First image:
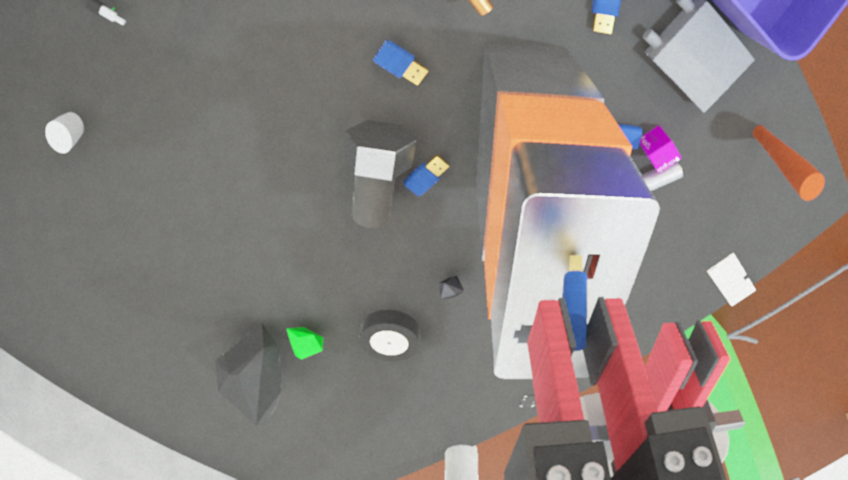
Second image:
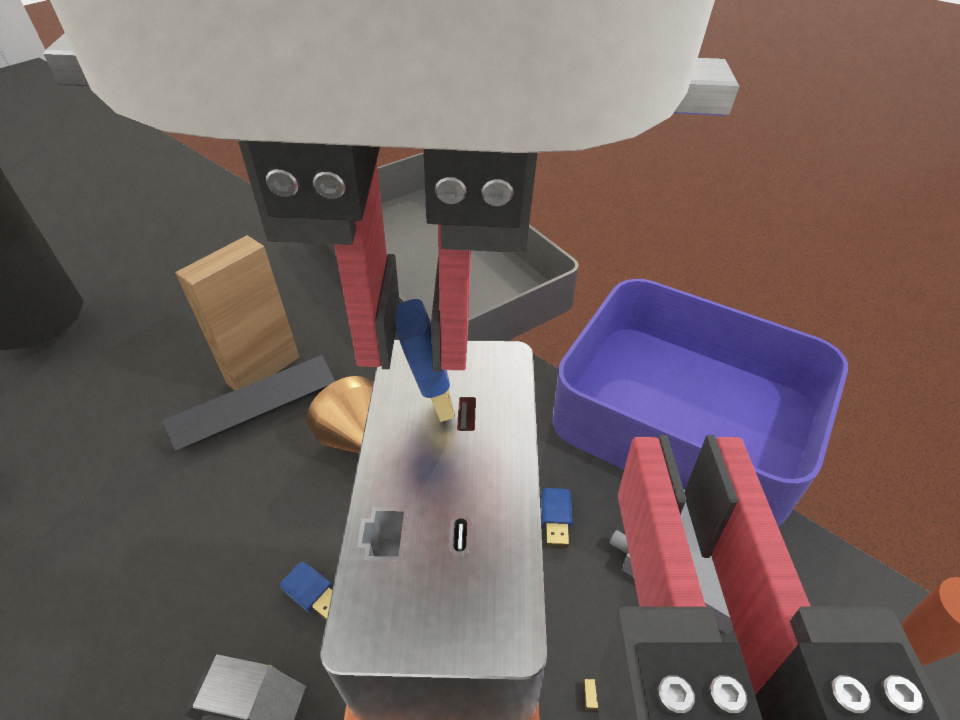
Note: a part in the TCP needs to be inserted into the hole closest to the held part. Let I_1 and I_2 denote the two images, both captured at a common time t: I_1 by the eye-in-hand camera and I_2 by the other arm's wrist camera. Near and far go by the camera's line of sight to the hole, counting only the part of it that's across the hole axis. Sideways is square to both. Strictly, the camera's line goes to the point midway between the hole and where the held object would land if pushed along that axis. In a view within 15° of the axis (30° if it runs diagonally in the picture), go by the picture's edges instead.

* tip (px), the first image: x=576, y=268
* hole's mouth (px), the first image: x=590, y=266
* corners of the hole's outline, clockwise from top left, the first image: x=587, y=253, x=601, y=254, x=593, y=279, x=580, y=279
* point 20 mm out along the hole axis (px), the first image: x=602, y=306
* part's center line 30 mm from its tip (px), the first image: x=574, y=325
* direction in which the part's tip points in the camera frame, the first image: [0.27, -0.56, 0.79]
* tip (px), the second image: x=445, y=405
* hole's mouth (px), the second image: x=466, y=413
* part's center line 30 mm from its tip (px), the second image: x=414, y=328
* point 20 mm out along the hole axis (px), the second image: x=464, y=366
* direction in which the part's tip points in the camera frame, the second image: [0.23, 0.72, 0.65]
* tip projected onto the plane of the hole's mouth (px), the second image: x=445, y=410
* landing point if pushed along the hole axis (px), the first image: x=575, y=264

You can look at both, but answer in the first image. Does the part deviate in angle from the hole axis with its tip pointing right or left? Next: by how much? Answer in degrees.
right, 10 deg

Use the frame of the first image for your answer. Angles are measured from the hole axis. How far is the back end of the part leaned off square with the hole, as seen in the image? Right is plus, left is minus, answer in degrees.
-10°

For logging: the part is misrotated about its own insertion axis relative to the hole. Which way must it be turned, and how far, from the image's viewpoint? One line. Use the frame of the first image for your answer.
clockwise 13 degrees

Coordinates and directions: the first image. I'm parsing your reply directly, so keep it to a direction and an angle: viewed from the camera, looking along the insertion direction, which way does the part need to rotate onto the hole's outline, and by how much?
clockwise 13°

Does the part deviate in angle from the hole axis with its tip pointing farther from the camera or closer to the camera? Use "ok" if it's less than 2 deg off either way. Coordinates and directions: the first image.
farther

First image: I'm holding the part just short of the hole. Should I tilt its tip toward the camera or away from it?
Toward the camera.

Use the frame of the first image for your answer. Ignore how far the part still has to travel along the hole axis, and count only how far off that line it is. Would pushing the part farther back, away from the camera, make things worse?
No

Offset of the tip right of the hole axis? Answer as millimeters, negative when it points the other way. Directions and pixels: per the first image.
-5.3

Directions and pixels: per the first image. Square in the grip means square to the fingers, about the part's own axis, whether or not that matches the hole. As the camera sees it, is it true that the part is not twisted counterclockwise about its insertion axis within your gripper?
No

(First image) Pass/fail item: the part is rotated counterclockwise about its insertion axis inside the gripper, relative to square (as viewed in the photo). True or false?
True

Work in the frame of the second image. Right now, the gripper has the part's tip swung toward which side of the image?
Right

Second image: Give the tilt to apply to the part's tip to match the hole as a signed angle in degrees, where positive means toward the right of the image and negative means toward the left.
-12°
